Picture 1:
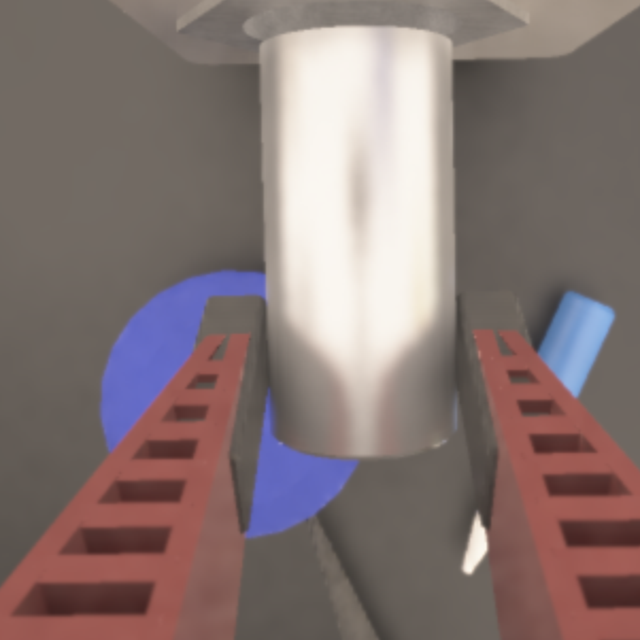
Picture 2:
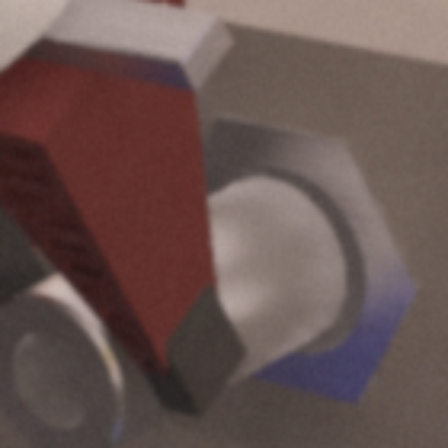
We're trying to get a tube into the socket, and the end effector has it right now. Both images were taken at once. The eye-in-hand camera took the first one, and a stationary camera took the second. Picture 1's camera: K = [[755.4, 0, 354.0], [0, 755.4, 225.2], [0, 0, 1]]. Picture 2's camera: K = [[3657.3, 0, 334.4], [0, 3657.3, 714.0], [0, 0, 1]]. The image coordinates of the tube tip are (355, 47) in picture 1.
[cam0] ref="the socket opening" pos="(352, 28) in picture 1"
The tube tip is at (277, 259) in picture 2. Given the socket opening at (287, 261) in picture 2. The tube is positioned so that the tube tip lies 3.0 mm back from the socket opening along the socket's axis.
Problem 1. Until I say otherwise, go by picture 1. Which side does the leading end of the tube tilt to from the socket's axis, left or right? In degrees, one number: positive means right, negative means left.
0
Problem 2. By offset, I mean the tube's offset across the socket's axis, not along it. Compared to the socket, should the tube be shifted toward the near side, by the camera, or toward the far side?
Toward the far side, 1.4 mm.
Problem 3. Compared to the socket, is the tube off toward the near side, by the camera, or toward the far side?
Toward the near side, 1.4 mm.
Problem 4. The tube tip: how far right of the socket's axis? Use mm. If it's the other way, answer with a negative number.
0.4
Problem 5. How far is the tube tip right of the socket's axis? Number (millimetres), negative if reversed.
0.4
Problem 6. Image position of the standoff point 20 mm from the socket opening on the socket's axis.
(355, 162)
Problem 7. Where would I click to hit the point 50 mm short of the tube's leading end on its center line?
(362, 382)
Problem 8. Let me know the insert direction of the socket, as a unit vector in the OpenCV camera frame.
[-0.02, -1.00, -0.04]
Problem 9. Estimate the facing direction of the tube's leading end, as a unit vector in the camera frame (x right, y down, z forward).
[-0.02, -1.00, -0.04]
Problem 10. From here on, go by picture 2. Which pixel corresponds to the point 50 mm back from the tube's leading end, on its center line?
(81, 364)
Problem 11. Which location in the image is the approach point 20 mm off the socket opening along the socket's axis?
(211, 301)
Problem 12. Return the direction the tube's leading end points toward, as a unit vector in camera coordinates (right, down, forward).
[0.60, -0.41, 0.69]
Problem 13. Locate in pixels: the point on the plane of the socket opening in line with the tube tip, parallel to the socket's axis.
(288, 253)
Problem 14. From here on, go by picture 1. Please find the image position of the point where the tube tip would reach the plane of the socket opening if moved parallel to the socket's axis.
(355, 26)
